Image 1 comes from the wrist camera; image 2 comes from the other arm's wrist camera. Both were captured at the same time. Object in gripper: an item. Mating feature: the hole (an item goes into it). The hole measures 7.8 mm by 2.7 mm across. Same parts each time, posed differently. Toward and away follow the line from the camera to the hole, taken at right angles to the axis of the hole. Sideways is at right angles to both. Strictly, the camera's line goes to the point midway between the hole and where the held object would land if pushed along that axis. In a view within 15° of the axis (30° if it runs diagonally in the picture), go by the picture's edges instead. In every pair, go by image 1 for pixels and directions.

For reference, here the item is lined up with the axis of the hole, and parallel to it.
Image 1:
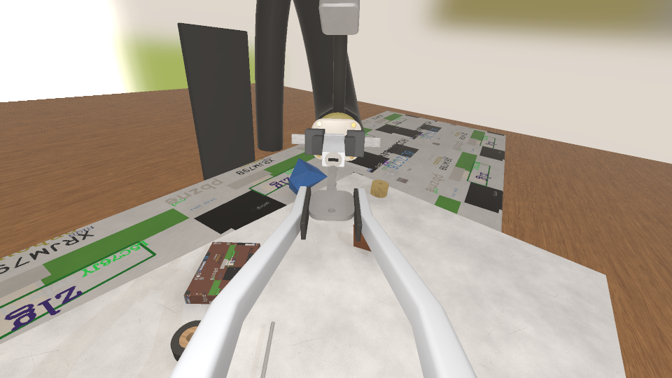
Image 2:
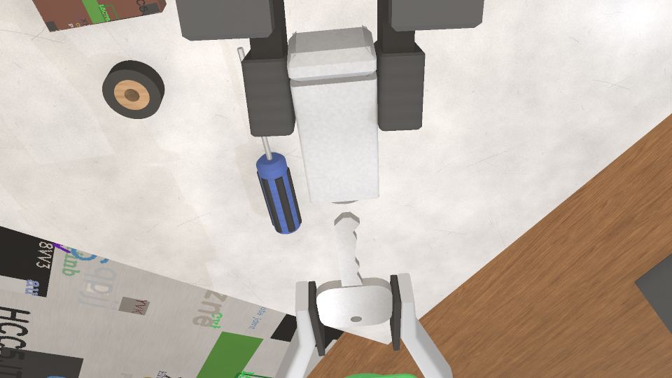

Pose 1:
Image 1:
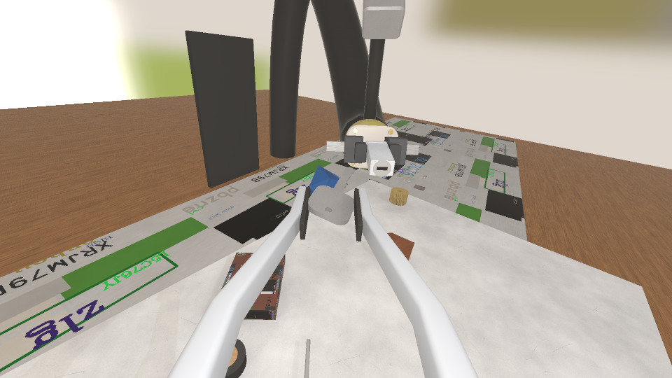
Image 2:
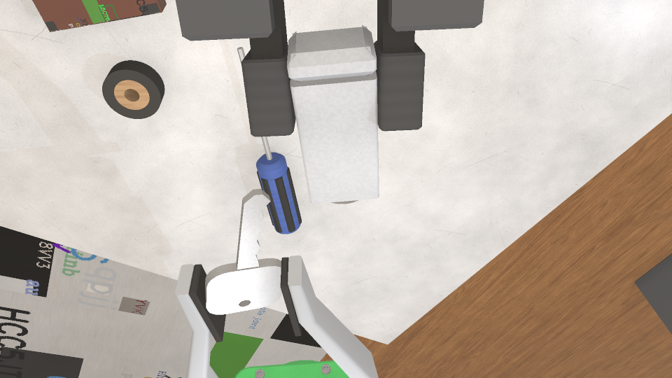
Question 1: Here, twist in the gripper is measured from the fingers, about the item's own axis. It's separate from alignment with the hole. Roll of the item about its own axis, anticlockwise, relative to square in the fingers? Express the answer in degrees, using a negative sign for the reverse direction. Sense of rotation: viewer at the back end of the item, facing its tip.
-16

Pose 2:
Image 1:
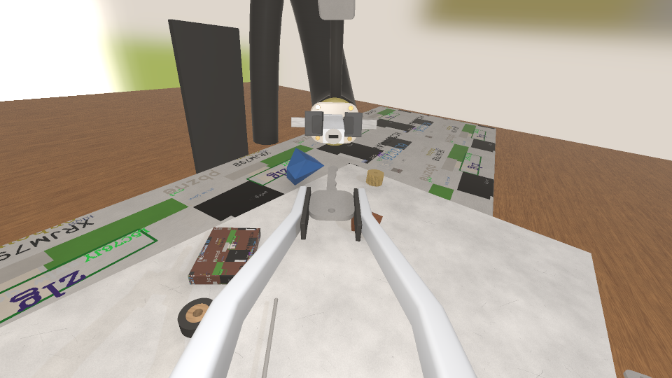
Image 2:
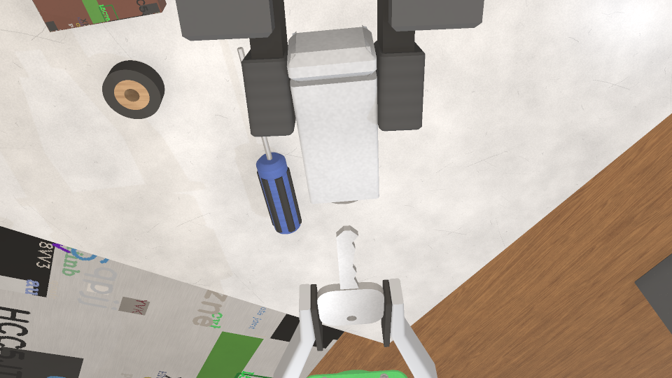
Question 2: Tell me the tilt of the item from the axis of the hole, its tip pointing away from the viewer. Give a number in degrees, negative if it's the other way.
0
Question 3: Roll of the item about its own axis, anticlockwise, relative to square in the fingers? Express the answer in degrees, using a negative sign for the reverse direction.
0

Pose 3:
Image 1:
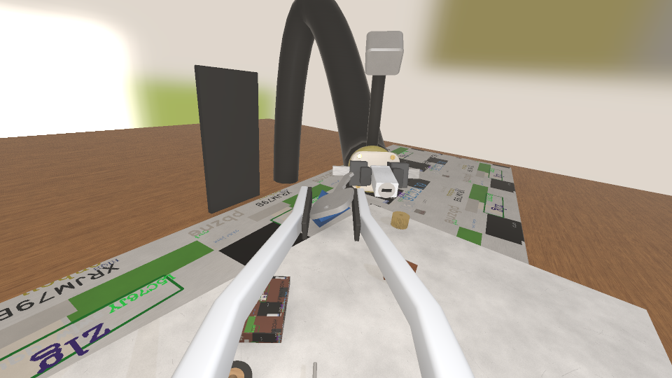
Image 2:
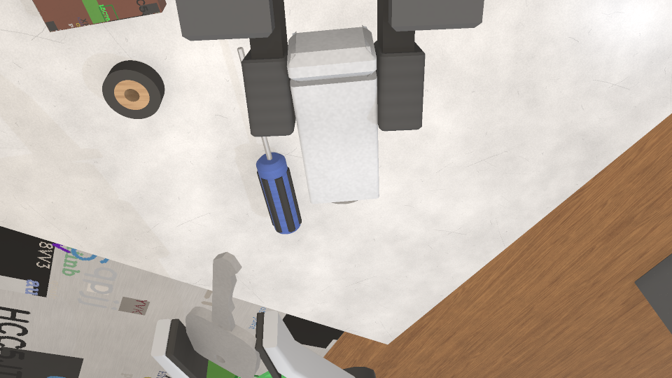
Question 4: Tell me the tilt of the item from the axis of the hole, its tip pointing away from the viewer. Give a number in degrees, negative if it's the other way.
5
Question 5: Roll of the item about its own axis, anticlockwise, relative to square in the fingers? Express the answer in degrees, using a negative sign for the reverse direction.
27

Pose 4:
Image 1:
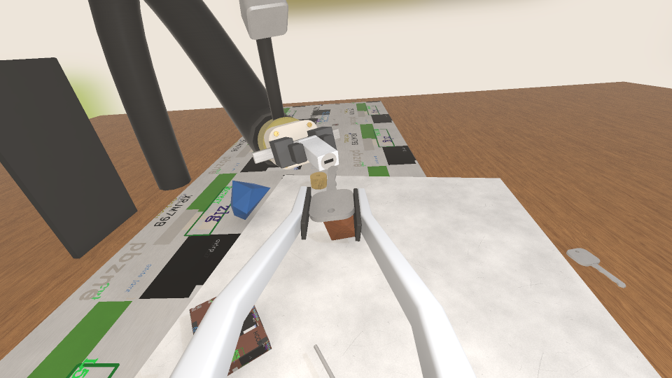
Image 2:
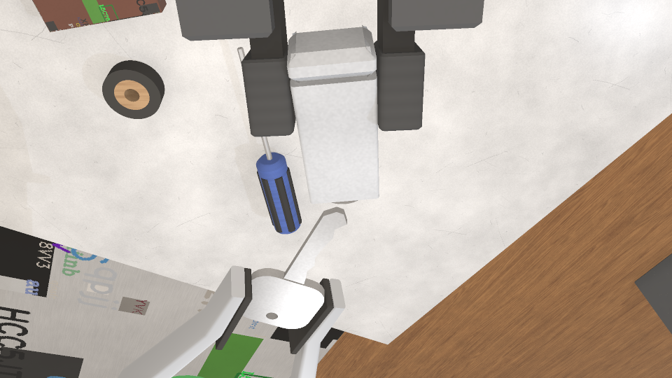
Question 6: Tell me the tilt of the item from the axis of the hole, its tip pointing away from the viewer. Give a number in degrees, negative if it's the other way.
21
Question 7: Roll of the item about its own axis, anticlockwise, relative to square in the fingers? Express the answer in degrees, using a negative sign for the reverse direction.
11
